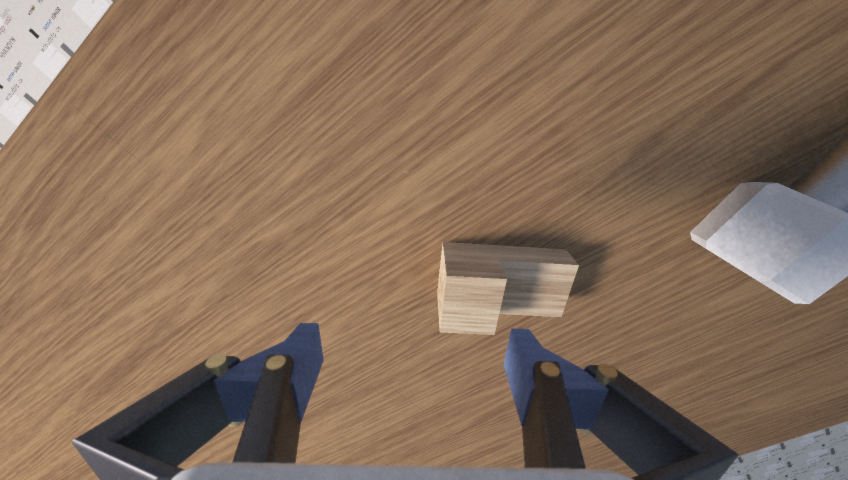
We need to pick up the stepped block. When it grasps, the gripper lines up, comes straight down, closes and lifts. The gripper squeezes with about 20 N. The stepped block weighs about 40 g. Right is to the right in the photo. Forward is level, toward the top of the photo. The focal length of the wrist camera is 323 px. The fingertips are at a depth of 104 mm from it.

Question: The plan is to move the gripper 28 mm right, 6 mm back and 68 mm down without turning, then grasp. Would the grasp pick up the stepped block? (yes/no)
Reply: yes

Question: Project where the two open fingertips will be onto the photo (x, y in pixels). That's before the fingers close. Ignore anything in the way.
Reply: [413, 254] and [528, 257]

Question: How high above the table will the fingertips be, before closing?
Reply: 22 mm
